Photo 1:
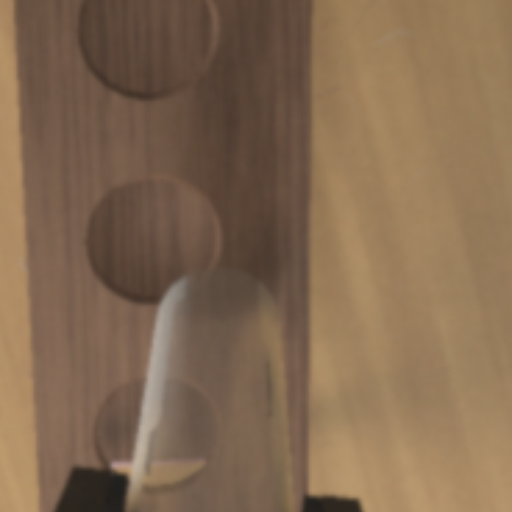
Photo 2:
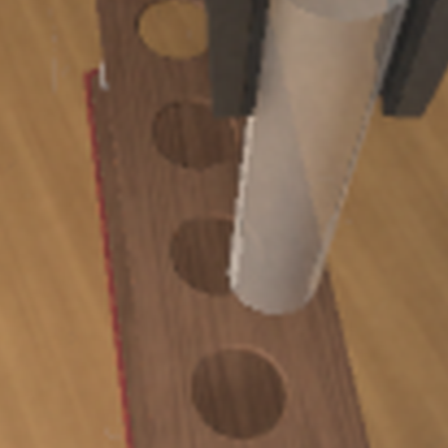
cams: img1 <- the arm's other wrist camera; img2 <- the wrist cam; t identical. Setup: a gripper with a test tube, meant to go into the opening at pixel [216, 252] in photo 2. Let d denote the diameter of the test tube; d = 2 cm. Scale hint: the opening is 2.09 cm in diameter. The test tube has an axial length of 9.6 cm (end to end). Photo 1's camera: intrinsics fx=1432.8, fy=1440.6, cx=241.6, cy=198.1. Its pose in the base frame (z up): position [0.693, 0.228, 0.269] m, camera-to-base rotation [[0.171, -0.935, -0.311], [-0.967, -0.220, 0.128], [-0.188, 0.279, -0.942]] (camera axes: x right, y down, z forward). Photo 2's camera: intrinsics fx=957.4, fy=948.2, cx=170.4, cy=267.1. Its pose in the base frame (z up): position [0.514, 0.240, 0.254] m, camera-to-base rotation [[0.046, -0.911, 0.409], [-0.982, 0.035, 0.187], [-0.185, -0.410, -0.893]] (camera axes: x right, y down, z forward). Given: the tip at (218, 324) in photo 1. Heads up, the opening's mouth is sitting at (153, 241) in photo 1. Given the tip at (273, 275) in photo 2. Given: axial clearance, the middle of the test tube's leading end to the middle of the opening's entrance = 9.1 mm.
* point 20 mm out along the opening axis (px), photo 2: (229, 210)

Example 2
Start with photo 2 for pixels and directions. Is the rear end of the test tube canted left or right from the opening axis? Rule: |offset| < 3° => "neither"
left

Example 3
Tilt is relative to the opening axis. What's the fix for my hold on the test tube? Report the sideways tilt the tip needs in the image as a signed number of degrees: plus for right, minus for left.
-5.2°

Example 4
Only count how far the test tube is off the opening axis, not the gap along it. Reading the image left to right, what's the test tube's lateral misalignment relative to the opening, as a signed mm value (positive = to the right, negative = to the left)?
+14.1 mm

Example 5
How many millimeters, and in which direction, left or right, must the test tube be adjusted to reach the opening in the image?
14.1 mm, left
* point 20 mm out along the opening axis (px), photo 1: (158, 282)
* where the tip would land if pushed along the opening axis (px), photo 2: (265, 292)

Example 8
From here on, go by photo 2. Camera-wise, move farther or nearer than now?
Farther

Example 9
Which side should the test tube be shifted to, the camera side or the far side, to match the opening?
The far side, 5.7 mm.
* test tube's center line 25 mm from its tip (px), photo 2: (285, 221)
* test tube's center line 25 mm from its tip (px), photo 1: (216, 385)
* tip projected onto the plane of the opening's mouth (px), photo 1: (214, 304)

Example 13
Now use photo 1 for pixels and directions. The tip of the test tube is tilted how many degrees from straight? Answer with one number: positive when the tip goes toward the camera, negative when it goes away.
-1.5°

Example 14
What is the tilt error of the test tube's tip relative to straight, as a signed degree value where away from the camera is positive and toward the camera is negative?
+1.5°
